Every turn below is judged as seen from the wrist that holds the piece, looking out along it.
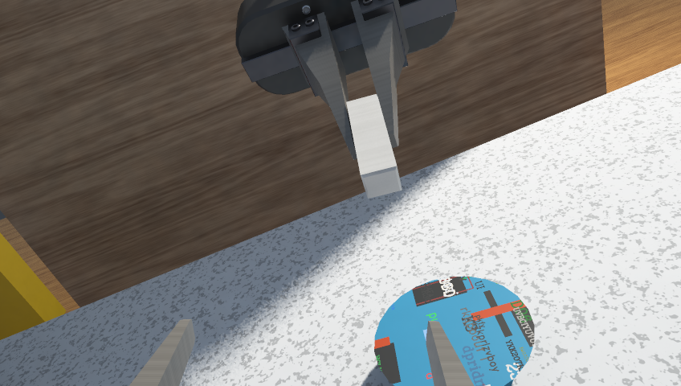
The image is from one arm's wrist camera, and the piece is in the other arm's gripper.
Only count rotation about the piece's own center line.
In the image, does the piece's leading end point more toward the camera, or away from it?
Toward
